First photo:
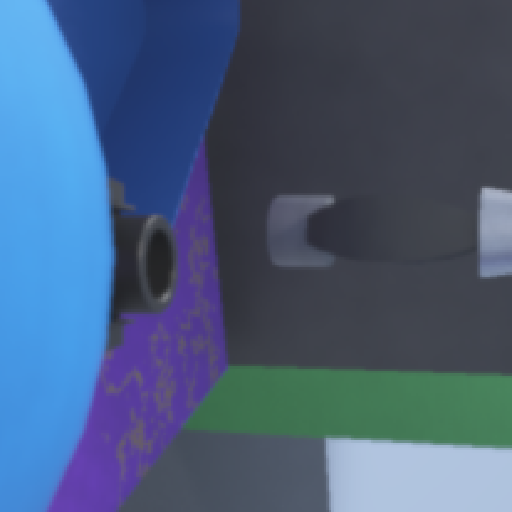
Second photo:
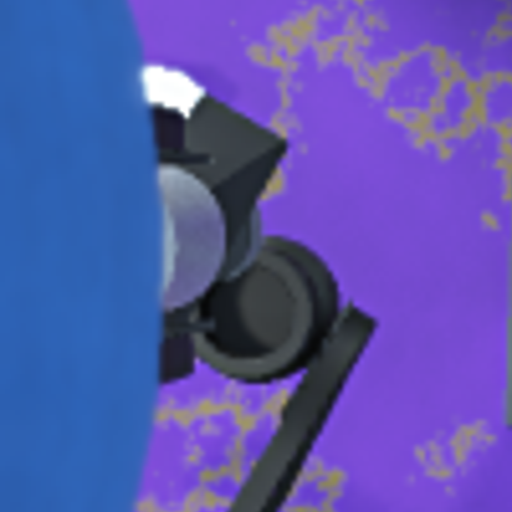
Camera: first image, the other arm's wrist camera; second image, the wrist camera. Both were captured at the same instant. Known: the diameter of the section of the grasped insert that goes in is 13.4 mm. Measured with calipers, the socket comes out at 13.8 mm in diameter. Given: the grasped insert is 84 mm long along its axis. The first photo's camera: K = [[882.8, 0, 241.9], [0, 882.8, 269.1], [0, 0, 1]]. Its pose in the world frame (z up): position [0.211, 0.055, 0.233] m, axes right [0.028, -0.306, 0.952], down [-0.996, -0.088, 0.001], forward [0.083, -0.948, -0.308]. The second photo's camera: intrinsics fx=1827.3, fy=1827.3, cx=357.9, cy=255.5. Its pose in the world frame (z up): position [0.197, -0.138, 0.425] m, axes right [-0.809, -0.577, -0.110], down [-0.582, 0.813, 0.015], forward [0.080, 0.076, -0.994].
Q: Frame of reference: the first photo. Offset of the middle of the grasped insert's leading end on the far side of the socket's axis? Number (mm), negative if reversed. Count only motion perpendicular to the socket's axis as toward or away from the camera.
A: 9.9
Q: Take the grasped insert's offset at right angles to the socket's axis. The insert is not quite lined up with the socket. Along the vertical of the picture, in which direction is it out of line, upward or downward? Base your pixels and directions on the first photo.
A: Upward
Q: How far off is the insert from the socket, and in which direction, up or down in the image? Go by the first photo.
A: 6.3 mm up
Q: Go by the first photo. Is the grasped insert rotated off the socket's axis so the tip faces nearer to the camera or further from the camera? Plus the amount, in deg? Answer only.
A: further, 1°
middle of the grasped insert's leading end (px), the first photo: (276,231)
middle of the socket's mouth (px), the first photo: (160,264)
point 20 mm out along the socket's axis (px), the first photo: (260,264)
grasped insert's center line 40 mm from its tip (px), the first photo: (487,232)
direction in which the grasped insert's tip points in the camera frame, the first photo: [-0.95, -0.02, 0.32]
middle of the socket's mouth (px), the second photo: (245,312)
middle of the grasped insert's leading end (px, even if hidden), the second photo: (214,230)
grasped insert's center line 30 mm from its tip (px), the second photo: (169,235)
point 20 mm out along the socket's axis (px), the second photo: (220,318)
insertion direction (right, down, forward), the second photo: [0.11, -0.01, 0.99]
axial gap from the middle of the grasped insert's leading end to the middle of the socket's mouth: 20.4 mm
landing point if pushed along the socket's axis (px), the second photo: (240,230)
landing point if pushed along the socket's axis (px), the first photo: (179,232)
